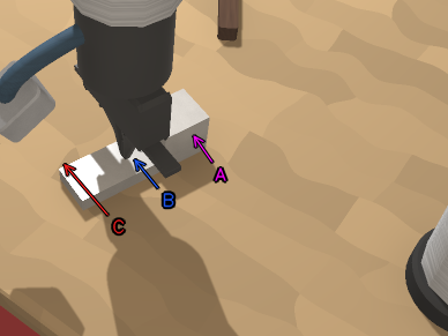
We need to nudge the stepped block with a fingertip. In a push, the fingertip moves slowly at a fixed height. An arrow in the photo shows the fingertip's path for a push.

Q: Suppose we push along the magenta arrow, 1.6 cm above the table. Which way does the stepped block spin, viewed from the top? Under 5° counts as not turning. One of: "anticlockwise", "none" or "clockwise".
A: anticlockwise
